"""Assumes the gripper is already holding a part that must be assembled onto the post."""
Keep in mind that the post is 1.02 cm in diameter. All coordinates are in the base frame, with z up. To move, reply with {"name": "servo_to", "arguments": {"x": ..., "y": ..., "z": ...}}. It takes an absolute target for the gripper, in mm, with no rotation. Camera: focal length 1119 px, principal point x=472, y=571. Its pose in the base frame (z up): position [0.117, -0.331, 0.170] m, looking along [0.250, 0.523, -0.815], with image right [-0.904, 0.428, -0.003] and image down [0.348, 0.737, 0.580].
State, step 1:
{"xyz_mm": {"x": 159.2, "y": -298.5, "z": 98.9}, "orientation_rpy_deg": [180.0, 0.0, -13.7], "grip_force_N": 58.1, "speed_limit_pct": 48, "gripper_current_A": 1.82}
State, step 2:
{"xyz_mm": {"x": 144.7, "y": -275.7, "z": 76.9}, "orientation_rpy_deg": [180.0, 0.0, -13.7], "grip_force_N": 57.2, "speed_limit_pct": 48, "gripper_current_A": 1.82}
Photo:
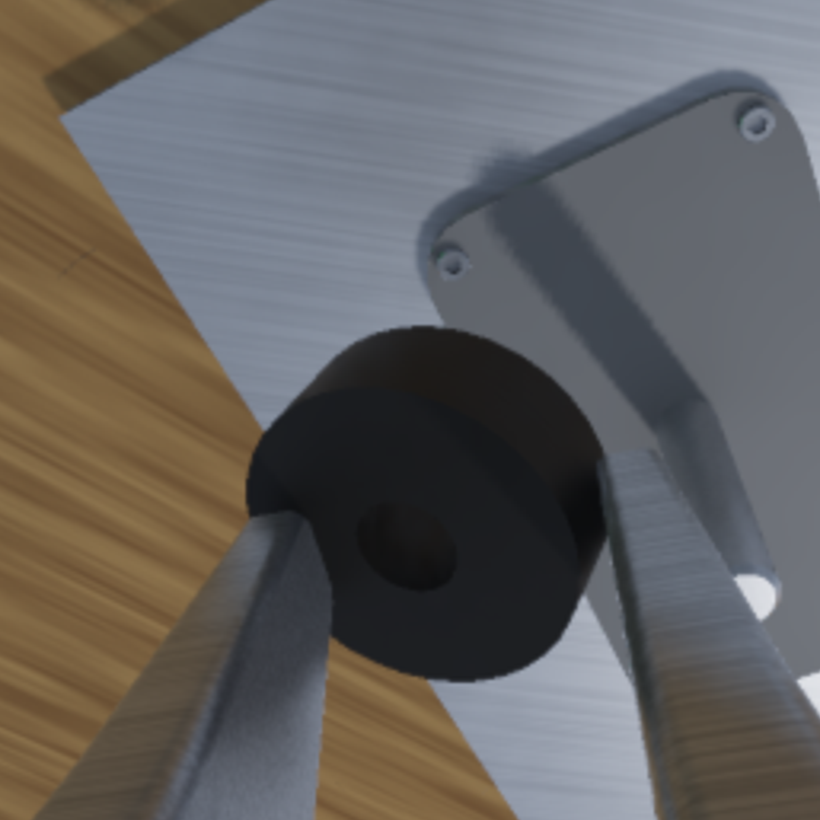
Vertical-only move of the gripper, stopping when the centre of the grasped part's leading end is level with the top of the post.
{"name": "servo_to", "arguments": {"x": 144.7, "y": -275.7, "z": 64.5}}

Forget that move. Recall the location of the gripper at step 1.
{"x": 159.2, "y": -298.5, "z": 98.9}
